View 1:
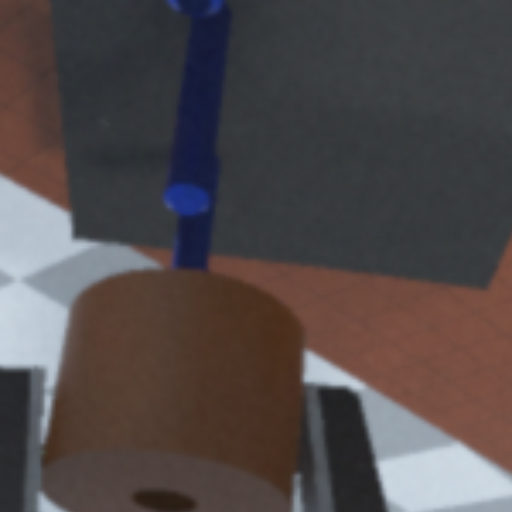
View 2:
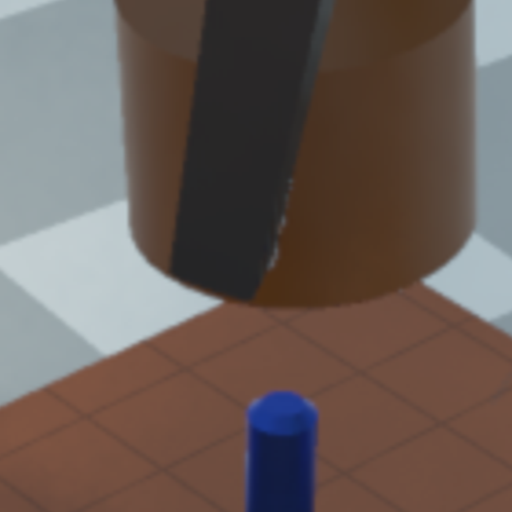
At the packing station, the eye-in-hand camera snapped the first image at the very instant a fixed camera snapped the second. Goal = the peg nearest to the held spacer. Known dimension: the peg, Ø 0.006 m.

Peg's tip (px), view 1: (185, 206)
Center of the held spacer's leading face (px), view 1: (187, 331)
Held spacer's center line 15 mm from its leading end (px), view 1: (171, 448)
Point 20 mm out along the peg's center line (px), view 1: (167, 335)
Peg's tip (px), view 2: (283, 403)
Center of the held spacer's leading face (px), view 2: (303, 216)
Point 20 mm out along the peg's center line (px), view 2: (289, 202)
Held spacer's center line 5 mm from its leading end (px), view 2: (301, 164)
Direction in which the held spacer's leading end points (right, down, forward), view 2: [-0.01, 0.85, 0.53]
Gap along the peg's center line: 20.2 mm
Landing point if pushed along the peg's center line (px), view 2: (296, 421)
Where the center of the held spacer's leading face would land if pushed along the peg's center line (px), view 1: (204, 200)
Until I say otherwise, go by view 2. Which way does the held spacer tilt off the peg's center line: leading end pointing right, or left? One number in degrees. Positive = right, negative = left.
3
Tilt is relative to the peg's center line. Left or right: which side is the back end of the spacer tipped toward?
Left
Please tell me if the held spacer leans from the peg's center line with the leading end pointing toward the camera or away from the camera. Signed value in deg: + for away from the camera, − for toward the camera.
-1
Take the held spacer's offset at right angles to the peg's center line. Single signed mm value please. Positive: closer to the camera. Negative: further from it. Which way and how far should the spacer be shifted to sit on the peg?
-2.6
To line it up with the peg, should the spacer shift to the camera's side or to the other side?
the other side
